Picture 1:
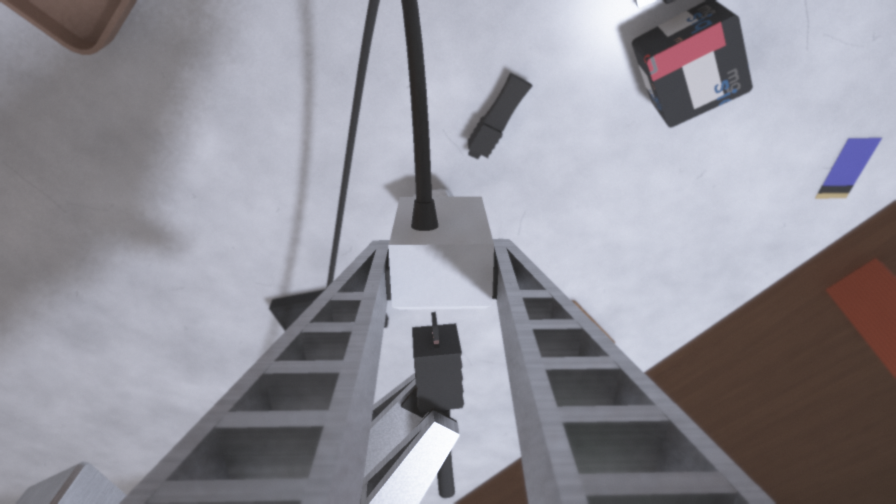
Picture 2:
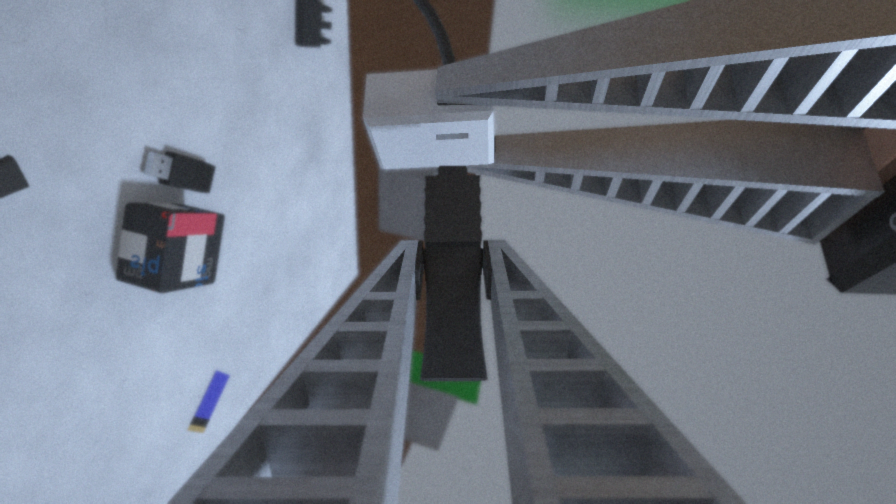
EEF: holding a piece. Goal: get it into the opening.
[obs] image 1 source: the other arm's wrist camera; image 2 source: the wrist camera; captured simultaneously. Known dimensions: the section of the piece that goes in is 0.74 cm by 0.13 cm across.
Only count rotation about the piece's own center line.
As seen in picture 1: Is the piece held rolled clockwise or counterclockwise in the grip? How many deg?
0°
